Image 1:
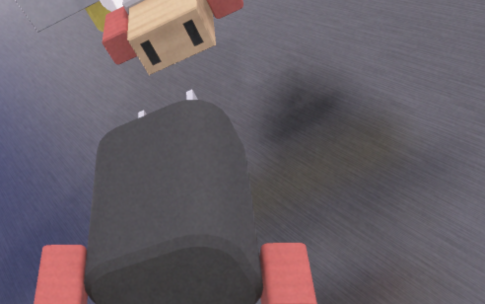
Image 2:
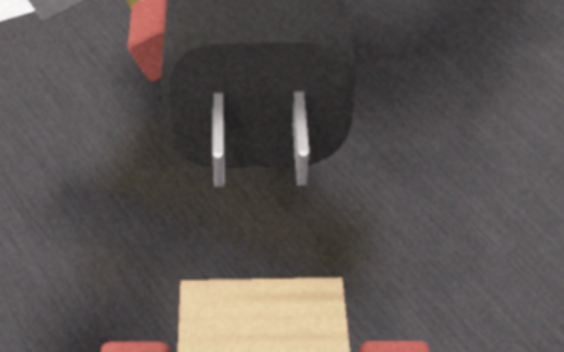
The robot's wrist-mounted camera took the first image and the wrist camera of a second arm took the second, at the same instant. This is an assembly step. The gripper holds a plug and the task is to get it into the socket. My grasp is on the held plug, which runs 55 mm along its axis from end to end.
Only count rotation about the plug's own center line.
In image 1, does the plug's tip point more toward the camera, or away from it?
away
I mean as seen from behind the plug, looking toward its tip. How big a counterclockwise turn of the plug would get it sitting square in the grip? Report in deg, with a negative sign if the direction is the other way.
-26
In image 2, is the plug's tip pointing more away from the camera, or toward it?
toward
